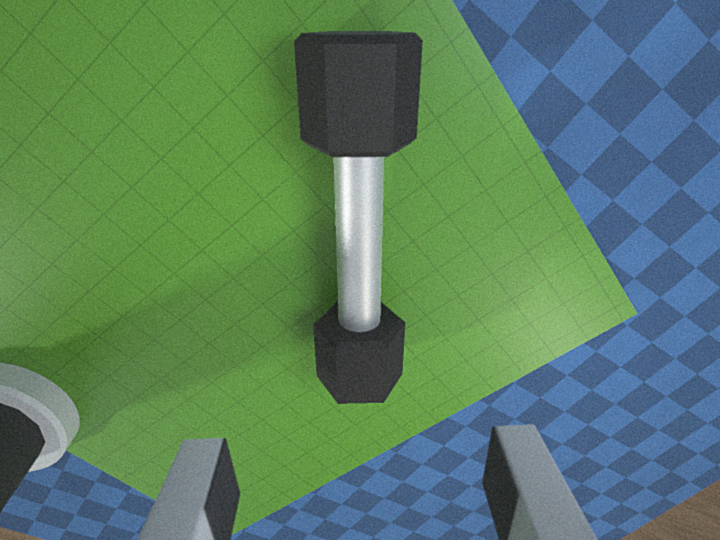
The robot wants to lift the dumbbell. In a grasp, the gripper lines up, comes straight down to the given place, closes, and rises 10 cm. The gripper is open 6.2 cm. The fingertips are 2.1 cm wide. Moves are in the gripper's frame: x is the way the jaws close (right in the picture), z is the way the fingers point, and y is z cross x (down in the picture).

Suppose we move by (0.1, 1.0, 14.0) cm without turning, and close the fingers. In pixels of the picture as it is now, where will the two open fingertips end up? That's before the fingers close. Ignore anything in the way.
(296, 245) and (413, 241)

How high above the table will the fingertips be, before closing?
2.2 cm

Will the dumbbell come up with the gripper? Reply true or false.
true
